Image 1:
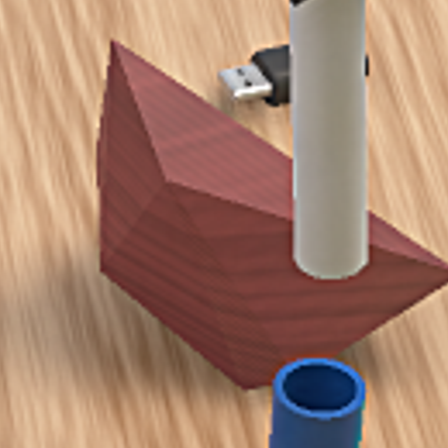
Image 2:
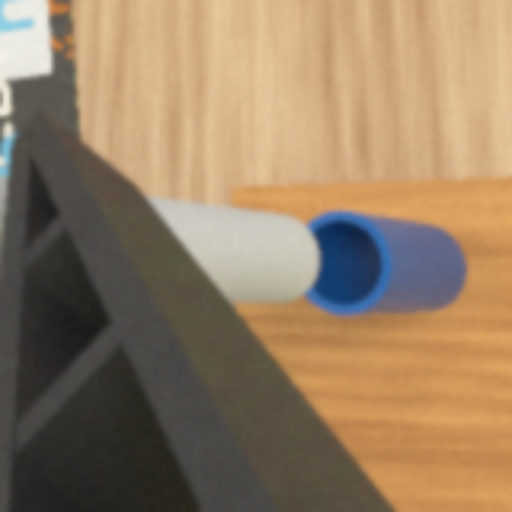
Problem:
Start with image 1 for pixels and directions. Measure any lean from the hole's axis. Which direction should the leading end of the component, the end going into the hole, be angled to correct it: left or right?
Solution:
left

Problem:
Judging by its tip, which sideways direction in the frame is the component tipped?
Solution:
Right
